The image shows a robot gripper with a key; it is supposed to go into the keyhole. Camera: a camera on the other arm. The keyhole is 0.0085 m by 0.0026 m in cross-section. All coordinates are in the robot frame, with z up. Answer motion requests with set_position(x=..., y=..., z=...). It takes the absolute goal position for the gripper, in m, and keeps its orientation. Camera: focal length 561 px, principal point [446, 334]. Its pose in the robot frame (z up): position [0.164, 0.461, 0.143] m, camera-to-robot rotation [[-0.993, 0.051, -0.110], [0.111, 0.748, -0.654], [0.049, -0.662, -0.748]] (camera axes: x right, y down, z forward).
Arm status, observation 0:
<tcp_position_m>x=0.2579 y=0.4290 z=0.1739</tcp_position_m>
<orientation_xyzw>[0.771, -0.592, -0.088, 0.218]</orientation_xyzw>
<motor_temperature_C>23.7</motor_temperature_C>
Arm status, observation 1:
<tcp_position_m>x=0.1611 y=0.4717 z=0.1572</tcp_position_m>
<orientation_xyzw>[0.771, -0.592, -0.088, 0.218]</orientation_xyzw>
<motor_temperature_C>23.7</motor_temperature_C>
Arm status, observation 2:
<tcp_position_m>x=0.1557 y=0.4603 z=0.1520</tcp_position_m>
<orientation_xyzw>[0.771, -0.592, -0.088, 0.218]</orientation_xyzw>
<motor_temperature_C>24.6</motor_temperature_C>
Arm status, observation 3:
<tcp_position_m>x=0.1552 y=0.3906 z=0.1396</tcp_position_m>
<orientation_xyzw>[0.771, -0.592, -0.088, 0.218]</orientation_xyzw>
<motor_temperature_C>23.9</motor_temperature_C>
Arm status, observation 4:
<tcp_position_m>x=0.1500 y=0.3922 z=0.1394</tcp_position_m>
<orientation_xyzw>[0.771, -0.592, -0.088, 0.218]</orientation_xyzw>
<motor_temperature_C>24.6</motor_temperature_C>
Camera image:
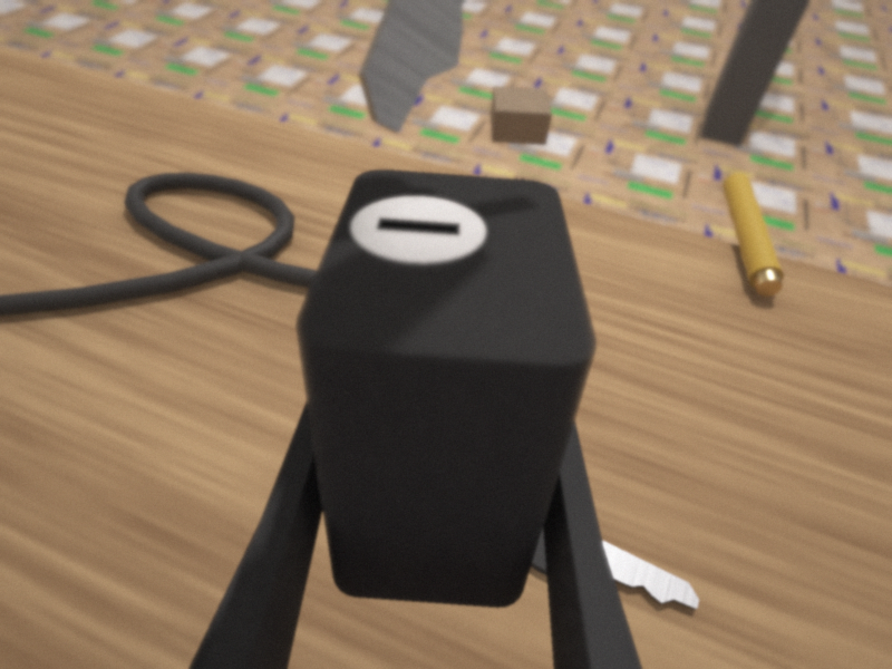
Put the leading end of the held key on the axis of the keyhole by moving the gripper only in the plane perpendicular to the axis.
set_position(x=0.1467, y=0.3947, z=0.1397)
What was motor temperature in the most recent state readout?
24.6 C
